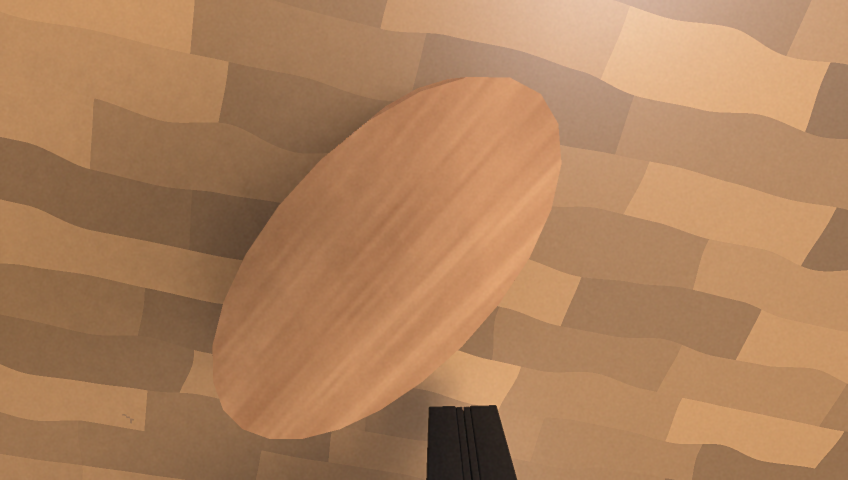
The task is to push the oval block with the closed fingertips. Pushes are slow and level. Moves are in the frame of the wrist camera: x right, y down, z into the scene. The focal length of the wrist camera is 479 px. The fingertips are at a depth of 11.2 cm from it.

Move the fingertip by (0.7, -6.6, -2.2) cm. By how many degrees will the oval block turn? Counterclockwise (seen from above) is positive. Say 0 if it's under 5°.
25

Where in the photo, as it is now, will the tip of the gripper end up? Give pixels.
(505, 135)

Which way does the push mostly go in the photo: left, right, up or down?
up

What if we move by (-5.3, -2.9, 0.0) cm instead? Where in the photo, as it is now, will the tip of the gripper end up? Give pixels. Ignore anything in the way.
(236, 315)
